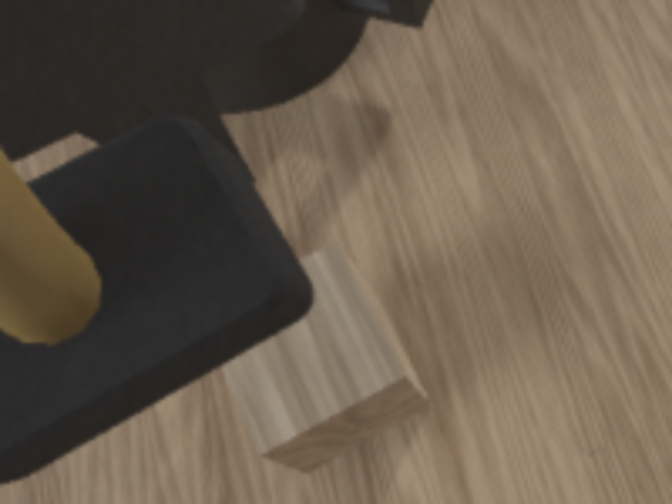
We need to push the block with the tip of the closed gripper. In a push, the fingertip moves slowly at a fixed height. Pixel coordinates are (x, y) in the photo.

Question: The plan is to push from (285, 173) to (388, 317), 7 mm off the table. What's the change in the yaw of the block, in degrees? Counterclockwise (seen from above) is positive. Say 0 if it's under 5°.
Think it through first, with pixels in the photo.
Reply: In the photo, it goes mostly down.
The center of mass is at (321, 360). Projected to the push's height, it's at (333, 370).
The push's line passes right of the center of mass.
Pushing down, right of the center of mass, turns it clockwise.
Answer: -32
